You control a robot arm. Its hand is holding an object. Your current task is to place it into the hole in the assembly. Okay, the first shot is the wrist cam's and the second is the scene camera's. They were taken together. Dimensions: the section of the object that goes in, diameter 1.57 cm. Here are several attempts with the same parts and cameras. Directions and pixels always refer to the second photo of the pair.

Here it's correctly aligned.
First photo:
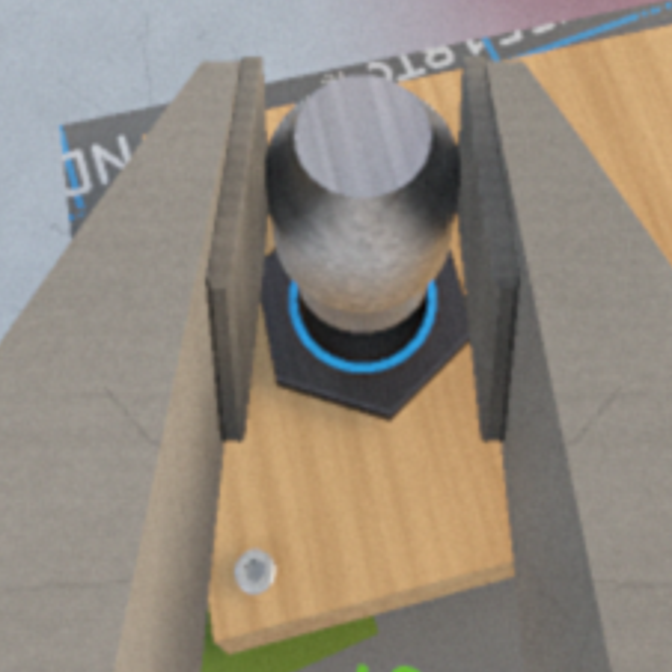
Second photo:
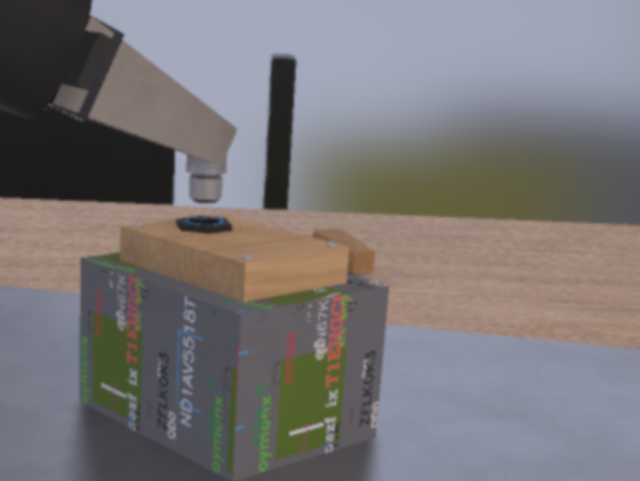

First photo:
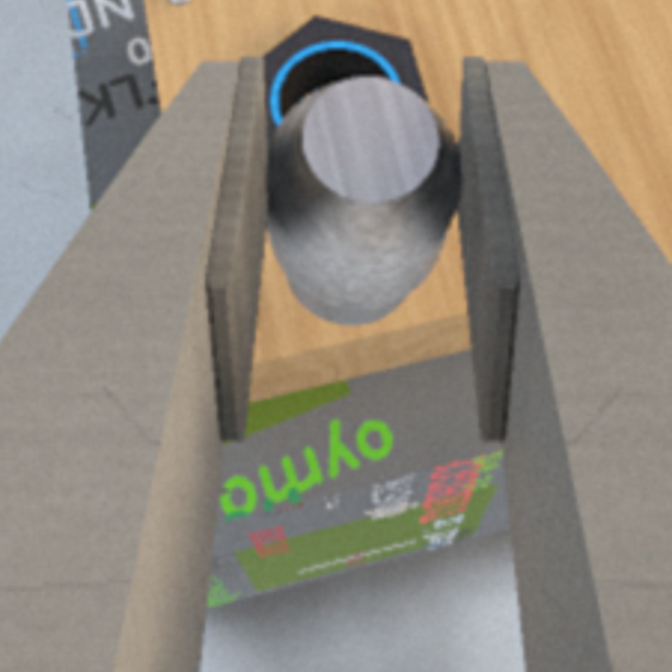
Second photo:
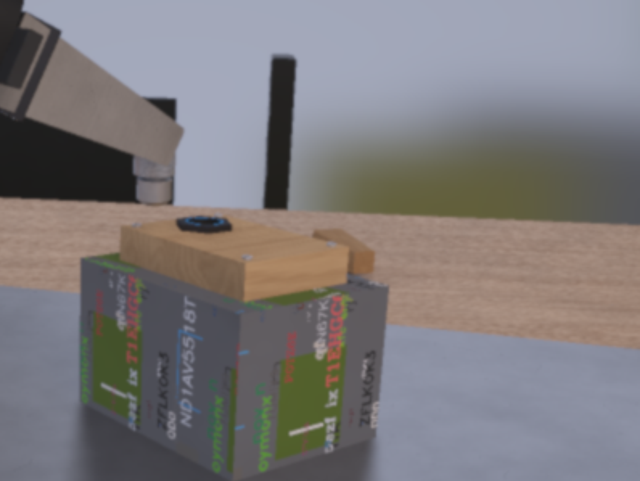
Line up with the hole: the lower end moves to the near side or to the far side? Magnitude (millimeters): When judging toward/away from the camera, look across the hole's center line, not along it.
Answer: far side, 13.4 mm

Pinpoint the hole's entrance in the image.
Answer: [204, 221]
